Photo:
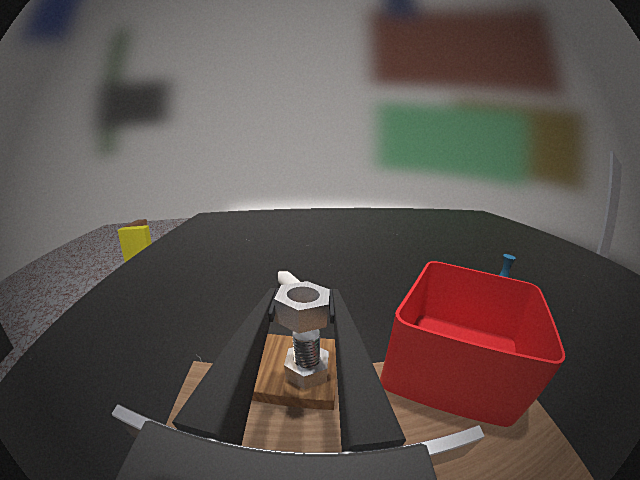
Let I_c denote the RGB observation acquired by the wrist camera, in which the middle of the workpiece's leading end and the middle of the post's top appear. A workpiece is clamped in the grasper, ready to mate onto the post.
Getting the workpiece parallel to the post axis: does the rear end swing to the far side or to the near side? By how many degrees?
1° to the near side
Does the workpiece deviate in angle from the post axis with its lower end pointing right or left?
Left
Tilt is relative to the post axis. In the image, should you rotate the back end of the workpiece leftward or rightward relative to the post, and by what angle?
Leftward, 3°
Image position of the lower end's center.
(302, 316)
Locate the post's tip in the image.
(306, 331)
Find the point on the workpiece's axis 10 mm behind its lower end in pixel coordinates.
(303, 303)
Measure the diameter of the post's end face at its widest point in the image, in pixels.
26
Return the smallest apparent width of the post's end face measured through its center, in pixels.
16
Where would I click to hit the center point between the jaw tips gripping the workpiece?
(304, 292)
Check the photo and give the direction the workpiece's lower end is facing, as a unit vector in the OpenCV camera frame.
[-0.05, 0.96, 0.28]
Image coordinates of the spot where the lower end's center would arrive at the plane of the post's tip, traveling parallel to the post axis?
(303, 334)
